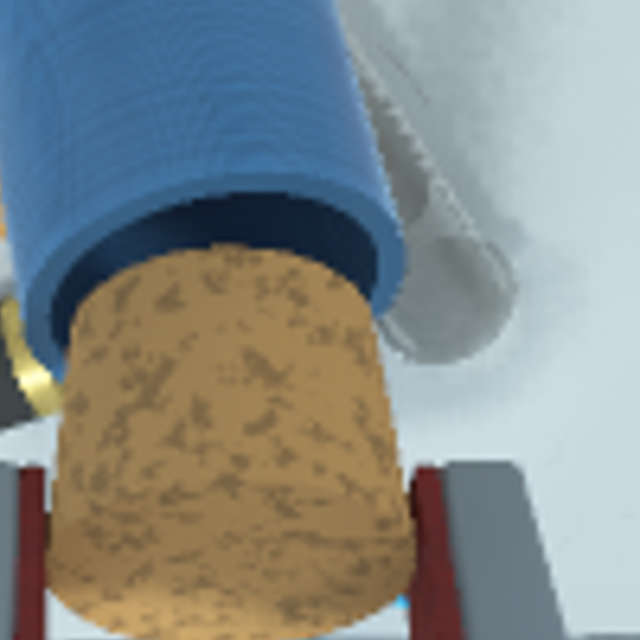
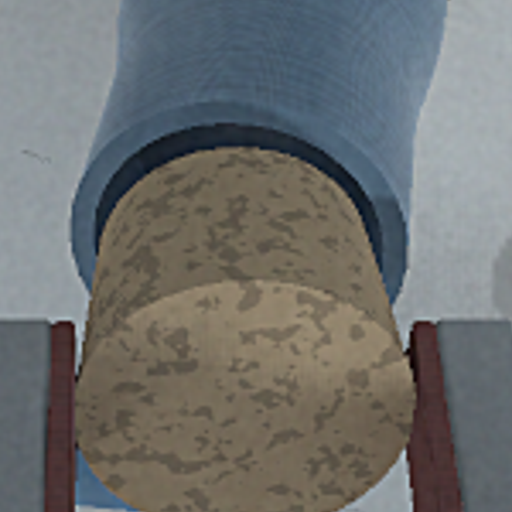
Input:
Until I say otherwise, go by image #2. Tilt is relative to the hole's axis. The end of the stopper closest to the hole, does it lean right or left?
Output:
It leans left.
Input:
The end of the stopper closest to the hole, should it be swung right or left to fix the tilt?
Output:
It should be swung right.
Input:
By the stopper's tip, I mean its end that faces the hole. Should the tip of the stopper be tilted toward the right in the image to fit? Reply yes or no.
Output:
yes
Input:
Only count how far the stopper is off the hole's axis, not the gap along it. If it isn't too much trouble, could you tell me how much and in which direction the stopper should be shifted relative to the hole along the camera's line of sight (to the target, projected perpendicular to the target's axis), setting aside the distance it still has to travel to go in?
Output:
1.1 mm away from the camera
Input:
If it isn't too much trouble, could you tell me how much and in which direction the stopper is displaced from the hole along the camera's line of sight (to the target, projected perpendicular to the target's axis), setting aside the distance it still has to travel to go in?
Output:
1.1 mm toward the camera
